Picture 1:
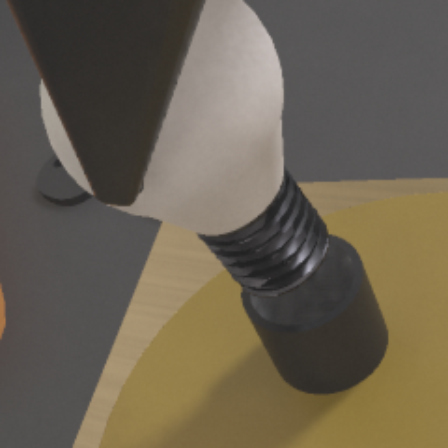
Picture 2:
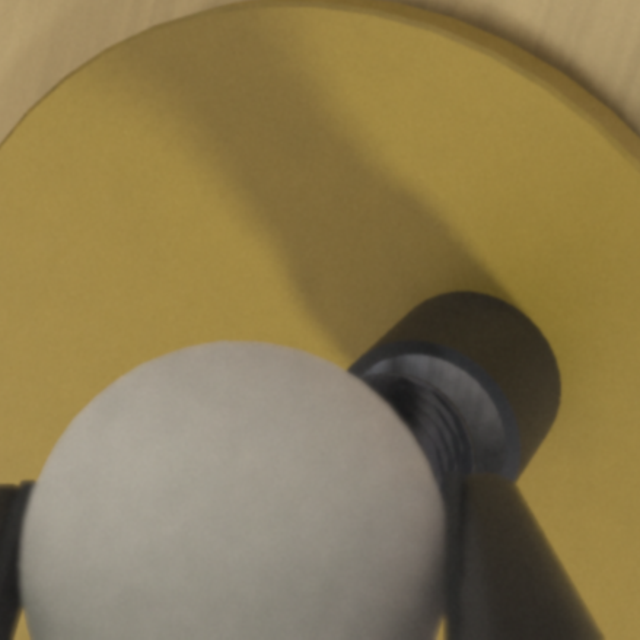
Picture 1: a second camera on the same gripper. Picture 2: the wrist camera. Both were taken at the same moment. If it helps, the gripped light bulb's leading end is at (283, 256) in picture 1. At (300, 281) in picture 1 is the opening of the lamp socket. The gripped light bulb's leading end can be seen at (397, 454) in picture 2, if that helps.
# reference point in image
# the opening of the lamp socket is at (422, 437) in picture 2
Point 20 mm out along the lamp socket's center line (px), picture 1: (254, 179)
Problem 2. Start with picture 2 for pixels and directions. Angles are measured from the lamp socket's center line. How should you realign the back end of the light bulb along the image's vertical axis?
Tilt it down
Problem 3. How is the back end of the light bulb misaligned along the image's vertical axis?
Tilted up
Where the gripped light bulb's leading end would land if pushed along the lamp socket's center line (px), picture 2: (419, 429)
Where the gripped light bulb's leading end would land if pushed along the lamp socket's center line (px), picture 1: (295, 283)
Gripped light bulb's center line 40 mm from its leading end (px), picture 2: (165, 601)
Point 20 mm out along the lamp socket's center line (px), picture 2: (338, 536)
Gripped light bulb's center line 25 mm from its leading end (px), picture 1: (186, 128)
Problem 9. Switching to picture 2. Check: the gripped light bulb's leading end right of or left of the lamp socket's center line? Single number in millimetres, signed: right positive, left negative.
-0.3
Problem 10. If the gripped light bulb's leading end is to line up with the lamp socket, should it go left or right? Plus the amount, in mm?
Right, 0.3 mm
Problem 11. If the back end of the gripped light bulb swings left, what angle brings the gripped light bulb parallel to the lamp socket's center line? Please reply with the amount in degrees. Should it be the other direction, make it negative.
-1
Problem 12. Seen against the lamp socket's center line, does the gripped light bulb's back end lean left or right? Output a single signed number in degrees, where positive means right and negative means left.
-1
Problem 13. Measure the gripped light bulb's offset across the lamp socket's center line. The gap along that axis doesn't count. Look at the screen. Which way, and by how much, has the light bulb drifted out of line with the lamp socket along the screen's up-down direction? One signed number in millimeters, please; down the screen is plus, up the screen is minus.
-0.7 mm
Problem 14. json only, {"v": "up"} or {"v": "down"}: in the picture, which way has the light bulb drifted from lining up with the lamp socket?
{"v": "up"}
